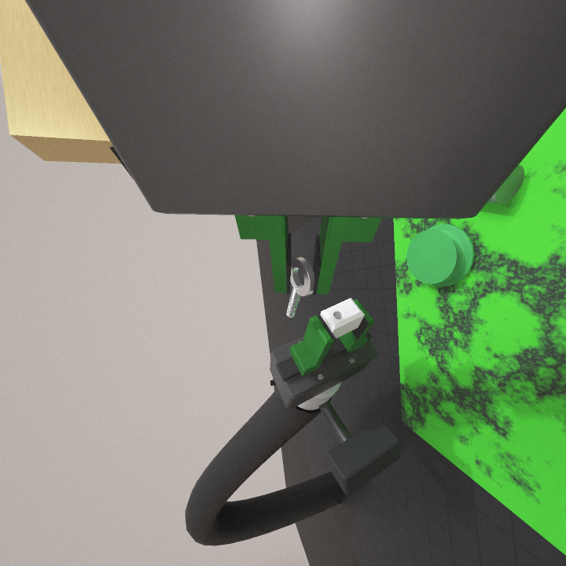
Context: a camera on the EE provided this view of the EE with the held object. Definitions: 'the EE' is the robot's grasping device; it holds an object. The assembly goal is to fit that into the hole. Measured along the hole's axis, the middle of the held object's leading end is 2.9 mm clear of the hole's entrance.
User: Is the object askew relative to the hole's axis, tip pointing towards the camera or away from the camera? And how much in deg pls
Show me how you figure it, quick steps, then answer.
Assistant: Tip at x=290, y=314
30 mm back along its center line: x=298, y=284
If it were straight, that would be at x=290, y=288
The difference has a component of 6.0 px away from the camera
At about 1.4 px/mm, that's 6.0 / 1.4 = 4.3 mm
Its back end leans asin(4.3 / 30) = 8° that way, so its tip points towards the camera
=> towards, 8°

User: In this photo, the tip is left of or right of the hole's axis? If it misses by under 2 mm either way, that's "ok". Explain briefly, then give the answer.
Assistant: Tip at x=290, y=314, hole at x=338, y=314
Gap along the axis ≈ 2.9 mm
Pushed straight in, it lands at x=290, y=316
Its miss has a component of 46.9 px left
Scale that way ≈ 1.46 px/mm
Offset = 46.9 / 1.46 = 32.1 mm
=> left

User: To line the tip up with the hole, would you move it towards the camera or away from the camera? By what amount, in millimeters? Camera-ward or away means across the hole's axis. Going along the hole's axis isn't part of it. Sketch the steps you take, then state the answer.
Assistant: Tip at x=290, y=314, hole at x=338, y=314
Gap along the axis ≈ 2.9 mm
Pushed straight in, it lands at x=290, y=316
Its miss has a component of 10.6 px towards the camera
Scale that way ≈ 1.26 px/mm
Offset = 10.6 / 1.26 = 8.4 mm
=> away, 8.4 mm

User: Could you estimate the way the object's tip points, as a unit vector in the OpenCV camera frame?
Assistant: [-0.15, 0.68, 0.72]

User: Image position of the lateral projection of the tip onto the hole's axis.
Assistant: x=339, y=312
